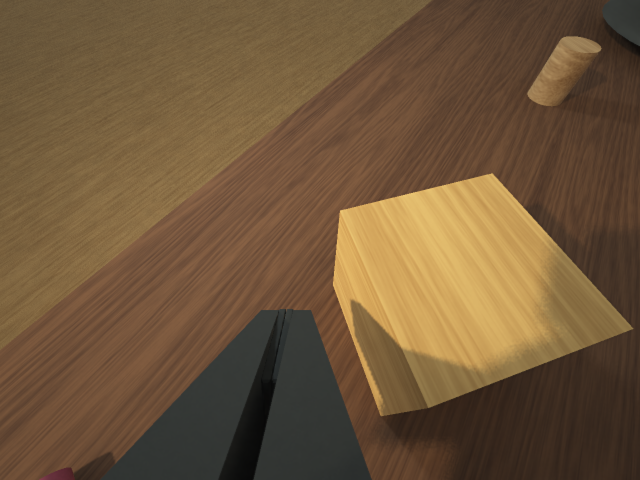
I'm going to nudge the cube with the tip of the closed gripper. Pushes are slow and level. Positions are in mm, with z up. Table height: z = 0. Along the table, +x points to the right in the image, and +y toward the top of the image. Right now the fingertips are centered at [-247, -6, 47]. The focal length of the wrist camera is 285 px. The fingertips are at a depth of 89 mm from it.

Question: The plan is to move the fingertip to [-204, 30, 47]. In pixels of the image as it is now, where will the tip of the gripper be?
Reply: [404, 236]

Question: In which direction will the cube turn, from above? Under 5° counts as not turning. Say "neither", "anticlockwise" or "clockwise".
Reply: clockwise

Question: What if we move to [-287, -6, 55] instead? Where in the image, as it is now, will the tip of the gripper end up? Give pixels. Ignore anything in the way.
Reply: [145, 324]

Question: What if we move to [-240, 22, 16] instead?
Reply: [313, 288]

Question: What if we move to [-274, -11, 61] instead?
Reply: [178, 335]

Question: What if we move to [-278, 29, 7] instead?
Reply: [237, 283]

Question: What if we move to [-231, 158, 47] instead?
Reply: [328, 67]
